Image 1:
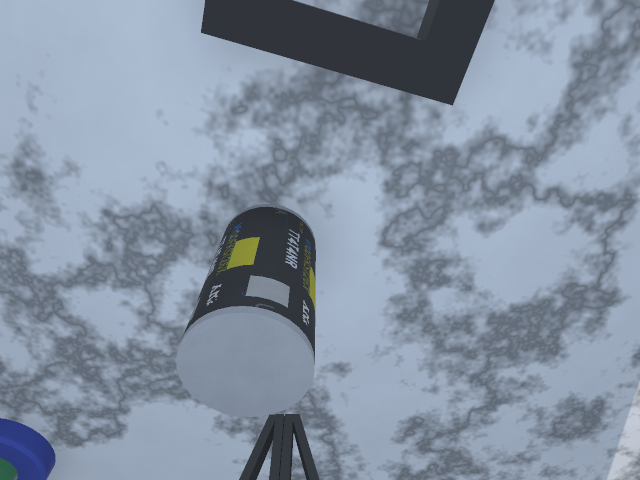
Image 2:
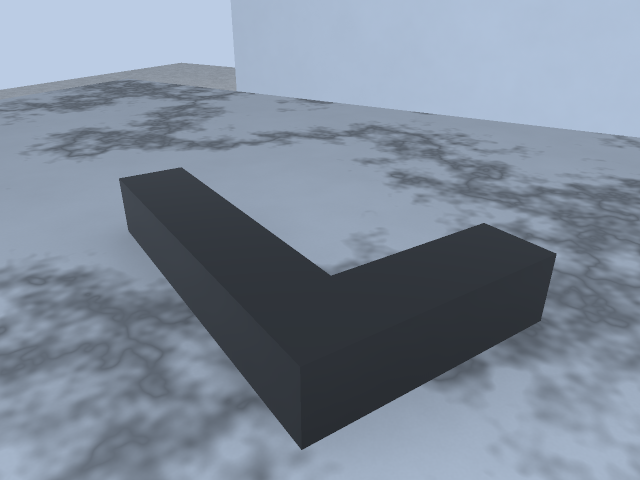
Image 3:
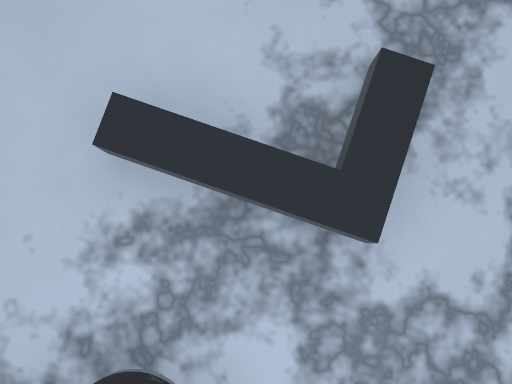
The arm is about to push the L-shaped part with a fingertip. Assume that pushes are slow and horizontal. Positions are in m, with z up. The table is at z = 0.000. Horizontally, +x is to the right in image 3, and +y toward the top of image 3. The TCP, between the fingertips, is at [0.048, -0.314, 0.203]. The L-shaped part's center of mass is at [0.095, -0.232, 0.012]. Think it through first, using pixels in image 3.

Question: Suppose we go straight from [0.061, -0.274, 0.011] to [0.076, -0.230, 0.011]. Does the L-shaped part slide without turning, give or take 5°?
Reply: Center of mass: [286, 155]
Path: [218, 241] to [250, 151]
Looking along the push, its line passes 0.018 m left of the center of mass.
Pushing on the left turns it clockwise.
Answer: No.
